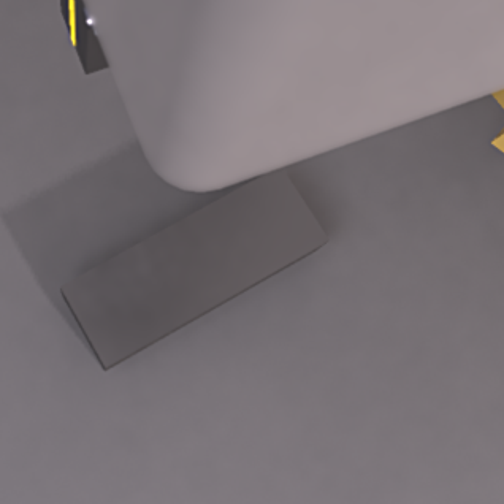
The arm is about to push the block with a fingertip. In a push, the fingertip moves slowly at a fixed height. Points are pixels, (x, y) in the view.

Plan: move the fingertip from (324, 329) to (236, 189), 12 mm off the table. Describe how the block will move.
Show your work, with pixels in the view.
In the view, it goes mostly up.
The center of mass is at (192, 268).
The push's line passes right of the center of mass.
Pushing up, right of the center of mass, turns it counterclockwise.
Answer: It slides, and turns counterclockwise by about 45° (seen from above).
